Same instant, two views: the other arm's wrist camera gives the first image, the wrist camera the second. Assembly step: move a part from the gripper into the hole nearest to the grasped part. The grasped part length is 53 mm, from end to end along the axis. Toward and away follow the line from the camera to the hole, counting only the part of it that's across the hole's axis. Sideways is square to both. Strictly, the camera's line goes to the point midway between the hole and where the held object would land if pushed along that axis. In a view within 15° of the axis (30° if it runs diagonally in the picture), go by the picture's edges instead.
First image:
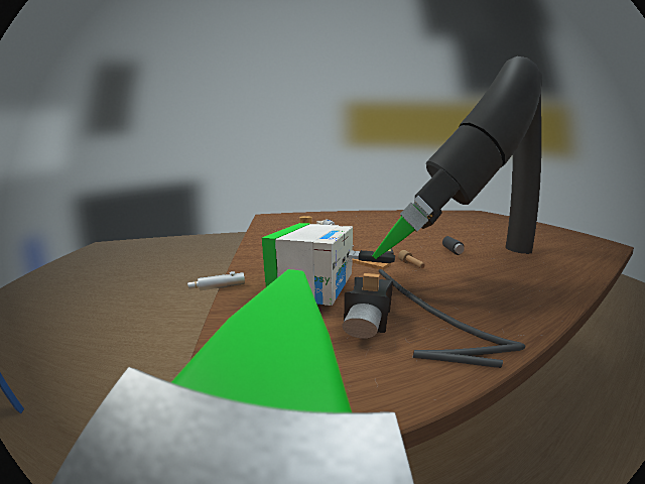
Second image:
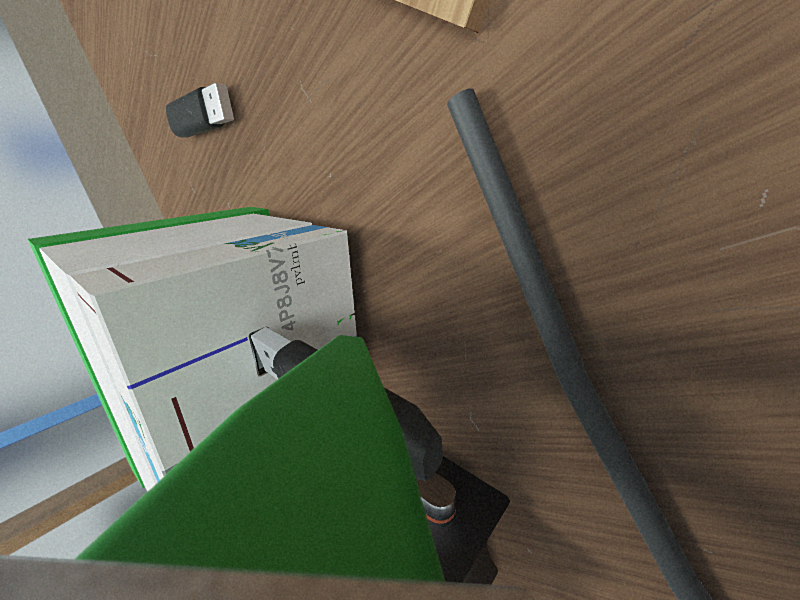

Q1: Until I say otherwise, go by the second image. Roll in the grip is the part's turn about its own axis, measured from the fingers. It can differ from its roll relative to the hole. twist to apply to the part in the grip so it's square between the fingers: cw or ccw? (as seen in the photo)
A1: cw
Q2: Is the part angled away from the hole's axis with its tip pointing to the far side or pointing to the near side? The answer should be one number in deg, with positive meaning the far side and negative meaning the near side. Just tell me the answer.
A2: -3
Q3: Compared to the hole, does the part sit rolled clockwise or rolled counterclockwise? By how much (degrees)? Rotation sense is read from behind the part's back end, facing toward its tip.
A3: 10° counterclockwise
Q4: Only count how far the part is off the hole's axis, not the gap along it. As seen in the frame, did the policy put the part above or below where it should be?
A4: Above
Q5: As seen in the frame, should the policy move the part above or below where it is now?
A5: Below
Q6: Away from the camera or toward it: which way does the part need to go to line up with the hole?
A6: away
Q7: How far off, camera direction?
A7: 1.2 mm too close to the camera.
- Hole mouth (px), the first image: (347, 254)
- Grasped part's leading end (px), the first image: (349, 254)
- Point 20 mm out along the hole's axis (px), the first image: (365, 255)
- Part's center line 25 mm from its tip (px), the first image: (370, 256)
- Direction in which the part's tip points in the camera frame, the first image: [-0.94, -0.08, 0.33]
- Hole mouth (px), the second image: (263, 351)
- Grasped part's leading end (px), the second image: (265, 349)
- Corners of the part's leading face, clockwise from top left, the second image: (249, 335), (265, 325), (279, 361), (265, 371)
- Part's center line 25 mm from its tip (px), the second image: (328, 390)
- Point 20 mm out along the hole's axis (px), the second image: (309, 379)
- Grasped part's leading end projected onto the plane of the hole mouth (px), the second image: (262, 347)
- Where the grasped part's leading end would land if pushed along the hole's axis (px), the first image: (348, 254)
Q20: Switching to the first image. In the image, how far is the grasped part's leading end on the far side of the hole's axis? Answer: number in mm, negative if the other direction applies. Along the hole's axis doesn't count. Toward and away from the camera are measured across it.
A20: 1.4
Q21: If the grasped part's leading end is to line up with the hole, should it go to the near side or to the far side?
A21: Near side
